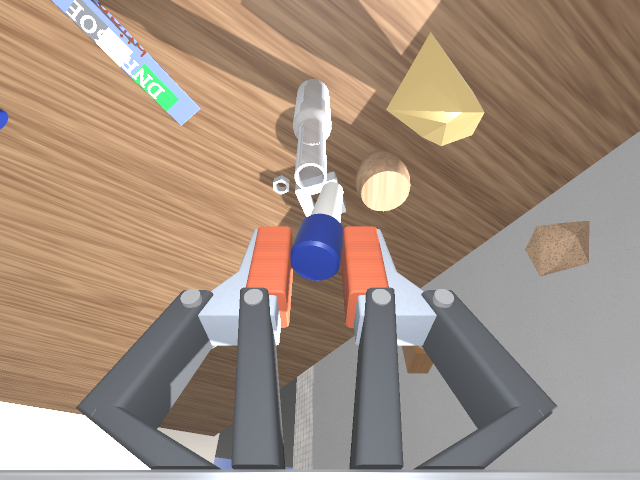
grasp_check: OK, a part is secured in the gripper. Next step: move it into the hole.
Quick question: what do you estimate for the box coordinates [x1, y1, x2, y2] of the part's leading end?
[321, 181, 343, 201]
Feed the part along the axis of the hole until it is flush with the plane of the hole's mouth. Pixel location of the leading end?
(331, 178)
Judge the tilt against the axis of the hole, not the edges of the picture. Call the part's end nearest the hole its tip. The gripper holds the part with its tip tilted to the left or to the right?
The tip is tilted to the right.
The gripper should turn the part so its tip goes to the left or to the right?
So the tip goes to the left.
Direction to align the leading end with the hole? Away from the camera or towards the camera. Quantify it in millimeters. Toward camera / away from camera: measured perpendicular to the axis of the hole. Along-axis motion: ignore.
Towards, 0.6 mm
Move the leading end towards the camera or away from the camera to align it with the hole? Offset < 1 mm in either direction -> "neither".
neither
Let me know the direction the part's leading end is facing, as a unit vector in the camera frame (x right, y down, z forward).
[0.16, -0.59, 0.79]
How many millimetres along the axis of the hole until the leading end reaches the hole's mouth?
10.2 mm
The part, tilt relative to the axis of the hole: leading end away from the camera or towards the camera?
Away
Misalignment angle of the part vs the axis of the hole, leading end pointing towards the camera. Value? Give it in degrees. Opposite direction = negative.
-7.1
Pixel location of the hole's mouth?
(310, 177)
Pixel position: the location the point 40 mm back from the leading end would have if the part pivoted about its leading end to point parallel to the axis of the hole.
(336, 262)
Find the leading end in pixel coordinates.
(332, 191)
